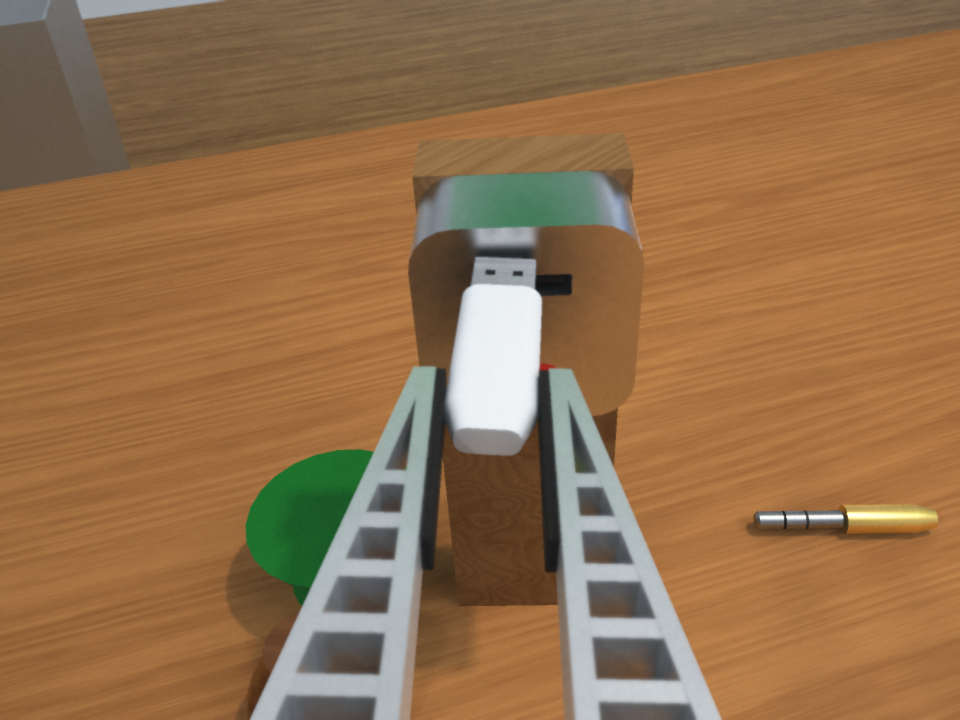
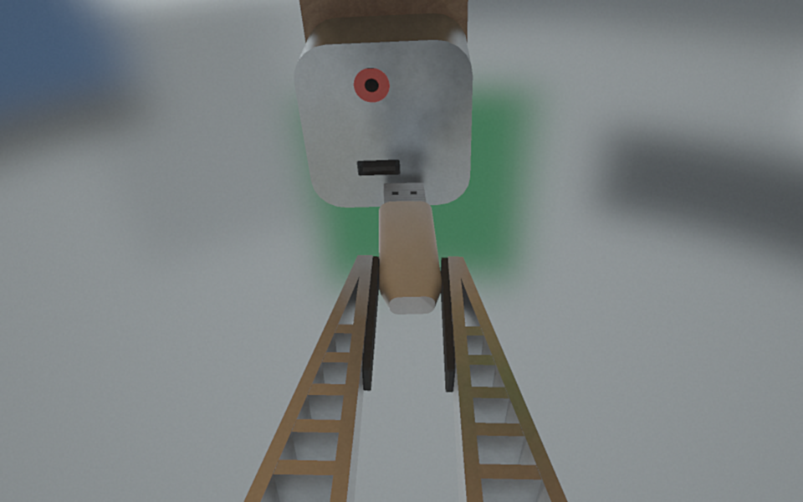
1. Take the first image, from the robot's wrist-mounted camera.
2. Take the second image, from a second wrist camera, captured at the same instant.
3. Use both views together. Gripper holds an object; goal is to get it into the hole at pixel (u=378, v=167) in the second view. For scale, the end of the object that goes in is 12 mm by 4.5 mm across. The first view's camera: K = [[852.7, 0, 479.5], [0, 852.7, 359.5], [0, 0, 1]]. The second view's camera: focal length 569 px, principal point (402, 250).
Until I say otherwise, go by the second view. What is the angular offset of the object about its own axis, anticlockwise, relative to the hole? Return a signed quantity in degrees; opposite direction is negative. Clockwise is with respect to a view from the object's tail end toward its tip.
-3
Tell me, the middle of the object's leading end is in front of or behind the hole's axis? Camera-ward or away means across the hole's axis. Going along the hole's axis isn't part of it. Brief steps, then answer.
The second view: tip at (403, 189), hole at (378, 167)
The first view: tip at (505, 267), hole at (541, 285)
Let g be the gap along the axis, d the offset away from the second view's camera, and s the offset to the right in the second view
s ≈ 7.8 mm
In the second view it looks 5.5 mm out along the axis: 0.5 g + 0.86 d - 0.04 s = 5.5
In the first view it looks -4.1 mm out along the axis: 0.55 g - 0.82 d - 0.14 s = -4.1
Solving: g = 2.5 mm, d = 5.3 mm
So: Behind
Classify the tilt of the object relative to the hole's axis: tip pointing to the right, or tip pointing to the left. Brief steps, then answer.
Tip at (403, 189)
30 mm back along its center line: (408, 251)
If it were straight, that would be at (401, 251)
The difference has a component of 6.7 px to the right
At about 3.9 px/mm, that's 6.7 / 3.9 = 1.7 mm
Its tail end leans asin(1.7 / 30) = 3° that way, so its tip points to the left
So: Left
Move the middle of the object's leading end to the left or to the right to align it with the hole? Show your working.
Tip at (403, 189), hole at (378, 167)
Gap along the axis ≈ 2.4 mm
Pushed straight in, it lands at (403, 184)
Its miss has a component of 26.1 px to the right
Scale that way ≈ 3.36 px/mm
Offset = 26.1 / 3.36 = 7.8 mm
So: Left
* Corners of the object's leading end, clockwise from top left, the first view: (475, 256), (536, 258), (535, 278), (475, 275)
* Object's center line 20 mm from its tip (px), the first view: (499, 326)
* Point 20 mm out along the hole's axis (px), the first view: (544, 344)
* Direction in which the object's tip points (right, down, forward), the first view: [0.08, -0.62, 0.78]
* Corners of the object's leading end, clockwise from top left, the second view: (383, 182), (423, 182), (423, 195), (383, 195)
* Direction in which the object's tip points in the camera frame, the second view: [-0.04, -0.62, 0.78]
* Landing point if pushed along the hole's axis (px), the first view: (505, 260)
